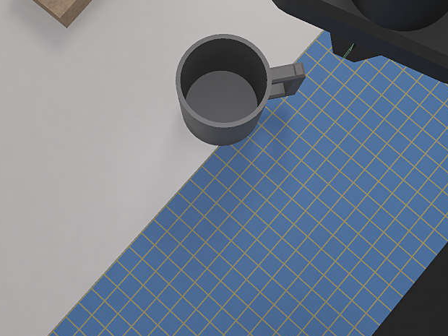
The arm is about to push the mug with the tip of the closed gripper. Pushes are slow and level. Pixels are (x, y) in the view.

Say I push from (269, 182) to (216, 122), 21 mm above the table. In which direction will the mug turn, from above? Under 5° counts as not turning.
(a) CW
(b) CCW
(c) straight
a
